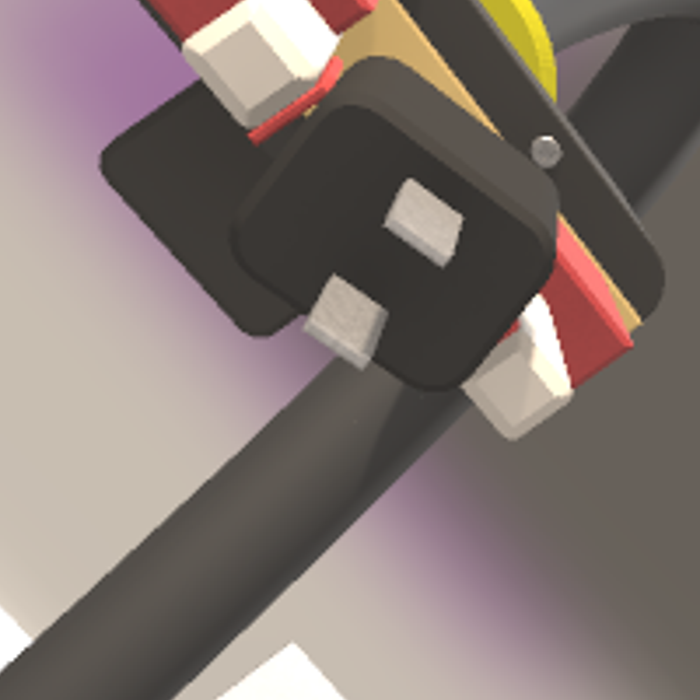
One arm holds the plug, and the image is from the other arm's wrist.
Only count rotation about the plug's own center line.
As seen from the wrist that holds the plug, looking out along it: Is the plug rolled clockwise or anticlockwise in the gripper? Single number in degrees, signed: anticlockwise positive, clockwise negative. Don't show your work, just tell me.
-16
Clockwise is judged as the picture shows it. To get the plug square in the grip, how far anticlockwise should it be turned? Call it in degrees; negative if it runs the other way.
-16
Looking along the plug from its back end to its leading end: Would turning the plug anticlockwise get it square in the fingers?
Yes
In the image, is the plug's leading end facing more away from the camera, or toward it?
Toward
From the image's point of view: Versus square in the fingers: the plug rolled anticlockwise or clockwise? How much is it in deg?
Anticlockwise, 16°
